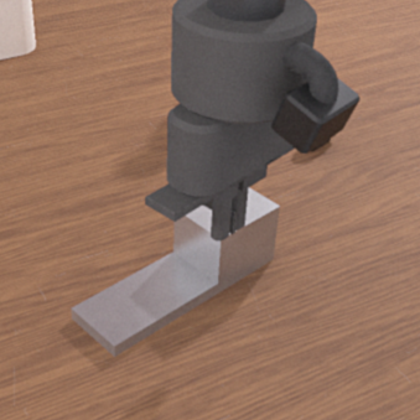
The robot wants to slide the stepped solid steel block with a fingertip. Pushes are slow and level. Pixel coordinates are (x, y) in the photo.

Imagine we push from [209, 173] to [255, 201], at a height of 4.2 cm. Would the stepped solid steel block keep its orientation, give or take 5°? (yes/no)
no
